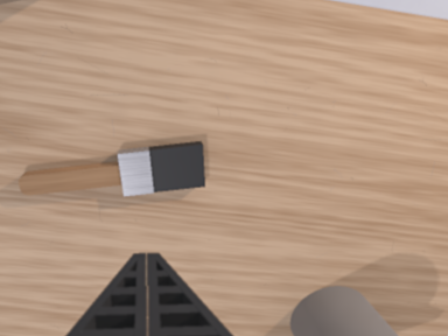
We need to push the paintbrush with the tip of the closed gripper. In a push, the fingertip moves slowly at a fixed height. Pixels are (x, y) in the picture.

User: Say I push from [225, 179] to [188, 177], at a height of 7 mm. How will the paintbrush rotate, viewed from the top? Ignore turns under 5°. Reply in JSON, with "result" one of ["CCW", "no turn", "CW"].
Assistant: {"result": "no turn"}
